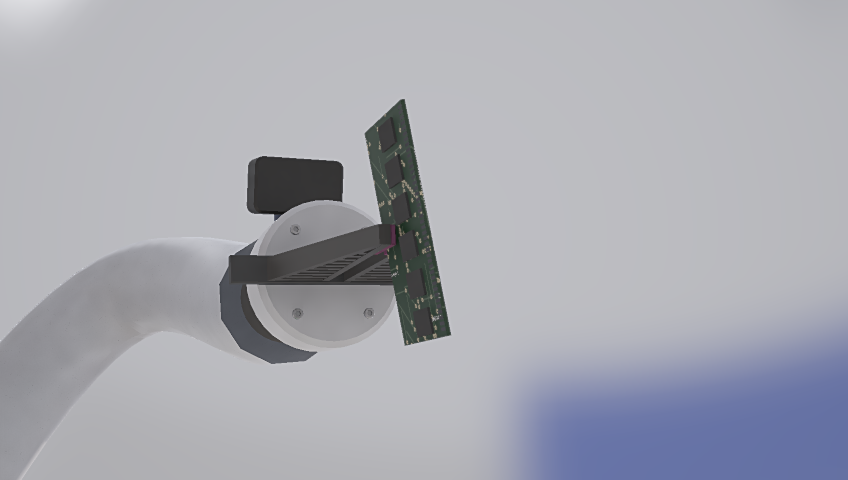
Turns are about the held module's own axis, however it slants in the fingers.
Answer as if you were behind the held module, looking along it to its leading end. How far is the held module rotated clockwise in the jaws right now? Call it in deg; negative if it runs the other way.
9
